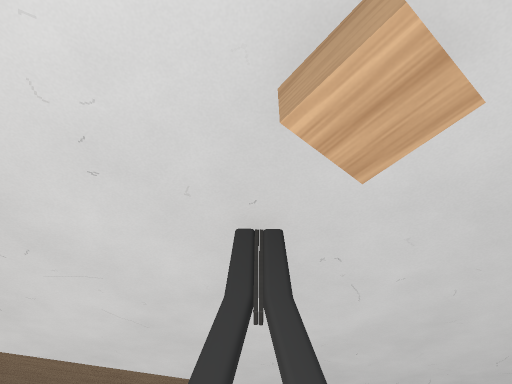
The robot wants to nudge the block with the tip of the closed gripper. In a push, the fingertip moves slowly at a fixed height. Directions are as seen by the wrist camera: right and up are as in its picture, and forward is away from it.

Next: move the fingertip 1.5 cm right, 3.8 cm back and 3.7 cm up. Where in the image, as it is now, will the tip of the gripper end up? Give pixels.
[321, 110]

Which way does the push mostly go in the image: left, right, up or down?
up

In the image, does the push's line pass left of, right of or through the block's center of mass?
Left of it

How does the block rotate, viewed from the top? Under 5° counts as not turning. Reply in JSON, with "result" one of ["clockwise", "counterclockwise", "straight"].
{"result": "clockwise"}

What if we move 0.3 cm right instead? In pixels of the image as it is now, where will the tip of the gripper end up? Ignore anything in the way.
[267, 236]
